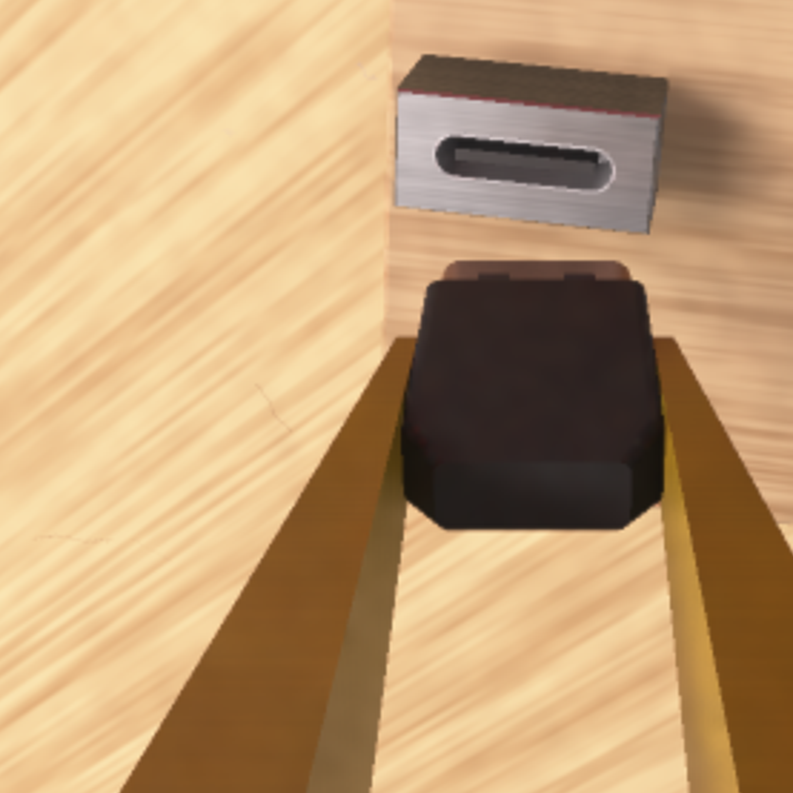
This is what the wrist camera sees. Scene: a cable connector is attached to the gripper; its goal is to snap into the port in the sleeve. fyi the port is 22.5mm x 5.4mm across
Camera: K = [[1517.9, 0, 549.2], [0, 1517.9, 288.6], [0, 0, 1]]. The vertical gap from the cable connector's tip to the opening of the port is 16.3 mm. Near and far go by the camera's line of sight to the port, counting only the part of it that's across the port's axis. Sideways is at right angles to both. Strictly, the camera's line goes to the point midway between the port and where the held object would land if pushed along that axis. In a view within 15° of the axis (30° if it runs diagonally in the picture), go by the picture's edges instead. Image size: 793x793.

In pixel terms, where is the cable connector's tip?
(536, 279)
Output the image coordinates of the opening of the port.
(523, 163)
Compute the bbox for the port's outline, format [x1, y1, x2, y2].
[436, 133, 612, 192]
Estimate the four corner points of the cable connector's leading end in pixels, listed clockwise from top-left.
(443, 259), (630, 259), (629, 298), (444, 298)
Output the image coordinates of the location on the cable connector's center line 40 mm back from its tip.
(533, 451)
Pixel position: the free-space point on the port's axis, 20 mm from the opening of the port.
(497, 221)
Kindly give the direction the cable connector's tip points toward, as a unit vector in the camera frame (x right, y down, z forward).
[0.00, -0.41, 0.91]
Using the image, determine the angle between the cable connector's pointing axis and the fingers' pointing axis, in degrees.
0 degrees
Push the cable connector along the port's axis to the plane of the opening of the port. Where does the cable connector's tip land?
(554, 228)
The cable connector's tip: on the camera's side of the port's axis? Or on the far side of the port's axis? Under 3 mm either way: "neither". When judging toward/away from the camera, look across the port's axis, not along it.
far side
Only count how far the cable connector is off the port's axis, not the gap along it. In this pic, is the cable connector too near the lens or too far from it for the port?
Too far
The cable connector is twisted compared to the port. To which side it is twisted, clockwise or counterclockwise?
Counterclockwise
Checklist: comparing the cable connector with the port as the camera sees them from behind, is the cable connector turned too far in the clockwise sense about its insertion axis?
No
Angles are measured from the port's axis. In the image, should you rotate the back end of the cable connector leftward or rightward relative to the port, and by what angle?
Leftward, 7°
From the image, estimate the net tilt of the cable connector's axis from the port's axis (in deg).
8 degrees
